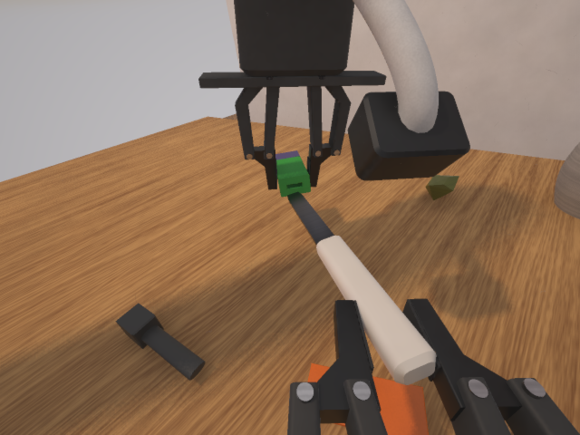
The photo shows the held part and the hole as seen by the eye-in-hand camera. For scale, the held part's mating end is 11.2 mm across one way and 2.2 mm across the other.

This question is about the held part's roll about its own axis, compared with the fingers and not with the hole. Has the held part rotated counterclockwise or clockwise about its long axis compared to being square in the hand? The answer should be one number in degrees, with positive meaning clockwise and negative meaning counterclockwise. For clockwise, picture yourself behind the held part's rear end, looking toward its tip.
-14
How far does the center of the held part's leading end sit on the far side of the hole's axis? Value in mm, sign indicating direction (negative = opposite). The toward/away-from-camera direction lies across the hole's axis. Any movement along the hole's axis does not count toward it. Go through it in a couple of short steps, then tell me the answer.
Tip at (292, 194), hole at (294, 185)
Gap along the axis ≈ 7.6 mm
Pushed straight in, it lands at (291, 189)
Its miss has a component of 2.9 px away from the camera
Scale that way ≈ 1.14 px/mm
Offset = 2.9 / 1.14 = 2.5 mm
=> 2.5
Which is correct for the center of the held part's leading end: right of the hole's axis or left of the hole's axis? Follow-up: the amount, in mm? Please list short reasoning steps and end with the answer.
Tip at (292, 194), hole at (294, 185)
Gap along the axis ≈ 7.6 mm
Pushed straight in, it lands at (291, 189)
Its miss has a component of 4.5 px left
Scale that way ≈ 1.26 px/mm
Offset = 4.5 / 1.26 = 3.6 mm
=> 3.6 mm left
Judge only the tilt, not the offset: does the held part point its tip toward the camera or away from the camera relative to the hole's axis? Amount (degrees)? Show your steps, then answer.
If it were straight, the held part would be seen about 27° from end-on
It's seen about 26° from end-on
Its rear end leans 27 - 26 = 1° toward the camera, so its tip points away from the camera
=> 1° away
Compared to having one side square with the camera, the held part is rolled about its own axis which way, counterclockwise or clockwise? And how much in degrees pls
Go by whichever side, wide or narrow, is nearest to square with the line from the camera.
18° clockwise
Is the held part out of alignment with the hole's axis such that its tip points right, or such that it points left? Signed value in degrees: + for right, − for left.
-8
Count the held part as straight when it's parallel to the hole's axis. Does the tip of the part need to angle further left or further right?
Further right
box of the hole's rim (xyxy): [287, 182, 302, 188]
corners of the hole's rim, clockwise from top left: (287, 185), (302, 182), (302, 186), (287, 188)
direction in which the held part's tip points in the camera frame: [-0.25, -0.44, 0.87]
